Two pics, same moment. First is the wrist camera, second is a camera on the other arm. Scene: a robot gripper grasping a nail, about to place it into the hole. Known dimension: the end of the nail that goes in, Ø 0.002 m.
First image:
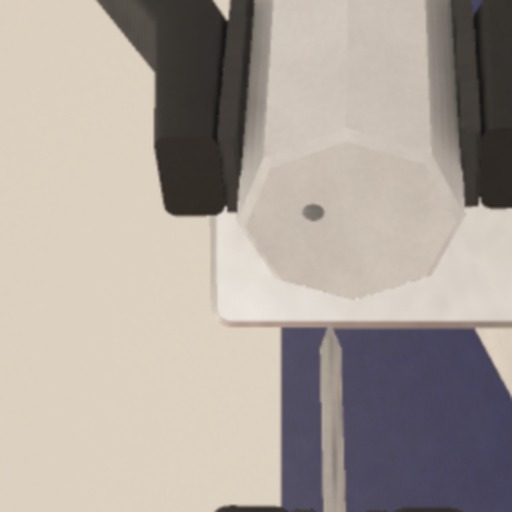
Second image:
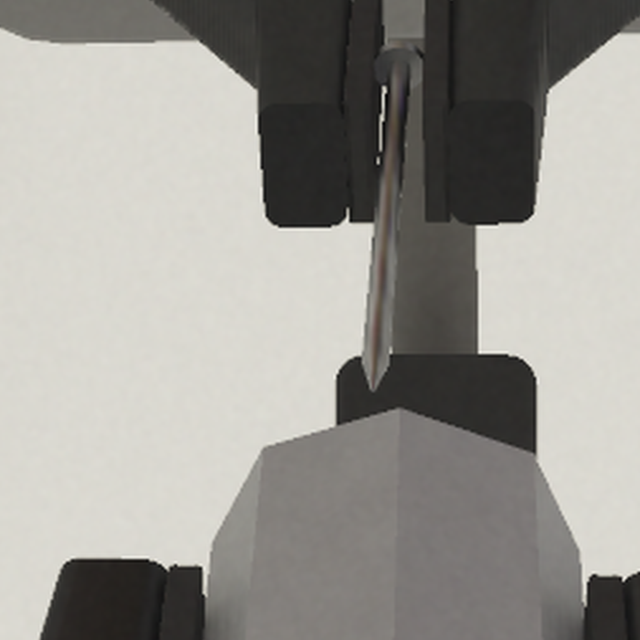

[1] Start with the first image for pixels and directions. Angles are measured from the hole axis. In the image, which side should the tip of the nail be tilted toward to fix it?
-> Right
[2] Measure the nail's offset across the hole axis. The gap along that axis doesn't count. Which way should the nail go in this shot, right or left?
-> It should go left.
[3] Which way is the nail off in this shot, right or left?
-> It's off to the right.
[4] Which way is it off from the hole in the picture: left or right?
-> Right
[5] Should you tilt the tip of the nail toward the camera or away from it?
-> away
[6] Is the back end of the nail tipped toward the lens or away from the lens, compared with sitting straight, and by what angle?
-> Away from the lens, 3°
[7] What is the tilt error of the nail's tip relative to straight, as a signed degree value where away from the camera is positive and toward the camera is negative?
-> -3°
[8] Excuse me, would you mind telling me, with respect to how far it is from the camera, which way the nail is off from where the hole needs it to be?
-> Too far from the camera
